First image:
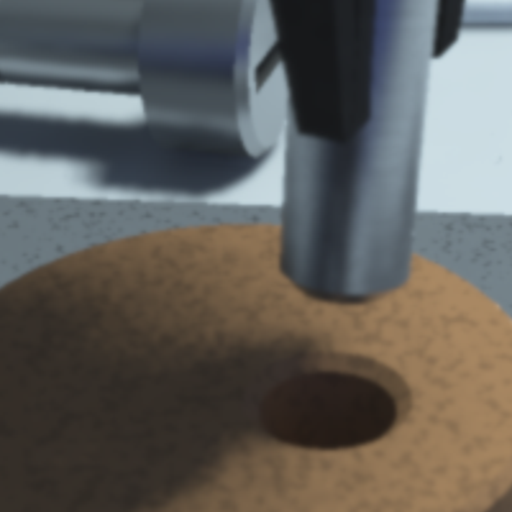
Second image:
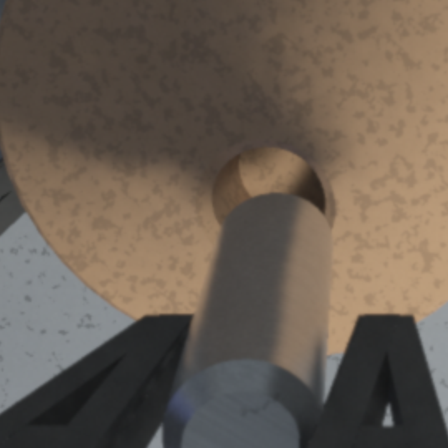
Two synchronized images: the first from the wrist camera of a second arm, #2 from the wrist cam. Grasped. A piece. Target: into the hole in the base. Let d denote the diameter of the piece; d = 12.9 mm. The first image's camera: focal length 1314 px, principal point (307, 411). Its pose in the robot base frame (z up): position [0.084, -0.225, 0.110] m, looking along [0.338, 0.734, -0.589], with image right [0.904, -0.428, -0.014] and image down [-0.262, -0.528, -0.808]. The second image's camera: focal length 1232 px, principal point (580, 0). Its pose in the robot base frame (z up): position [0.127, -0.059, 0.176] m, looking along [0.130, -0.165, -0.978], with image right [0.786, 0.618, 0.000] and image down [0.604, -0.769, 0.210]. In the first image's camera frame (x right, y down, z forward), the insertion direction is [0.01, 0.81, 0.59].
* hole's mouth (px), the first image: (327, 398)
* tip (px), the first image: (343, 286)
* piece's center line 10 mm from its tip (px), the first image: (350, 189)
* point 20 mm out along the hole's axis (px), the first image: (326, 222)
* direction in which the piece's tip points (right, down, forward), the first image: [-0.06, 0.89, 0.45]
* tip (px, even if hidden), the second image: (276, 240)
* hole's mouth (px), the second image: (265, 206)
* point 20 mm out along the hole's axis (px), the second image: (219, 275)
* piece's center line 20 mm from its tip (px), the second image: (262, 319)
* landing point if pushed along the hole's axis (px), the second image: (297, 204)
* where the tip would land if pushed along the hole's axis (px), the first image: (343, 378)

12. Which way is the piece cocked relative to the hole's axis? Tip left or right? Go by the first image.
left

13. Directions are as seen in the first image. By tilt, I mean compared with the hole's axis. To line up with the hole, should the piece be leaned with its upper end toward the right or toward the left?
Its upper end should be leaned toward the left.

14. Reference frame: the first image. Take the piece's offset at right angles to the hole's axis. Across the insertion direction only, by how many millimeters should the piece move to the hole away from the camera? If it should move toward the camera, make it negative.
-3.6 mm

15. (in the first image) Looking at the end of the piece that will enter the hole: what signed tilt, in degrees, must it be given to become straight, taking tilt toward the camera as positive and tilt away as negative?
-9°

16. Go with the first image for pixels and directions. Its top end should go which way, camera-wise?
Toward the camera.

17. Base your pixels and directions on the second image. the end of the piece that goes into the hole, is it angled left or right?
left
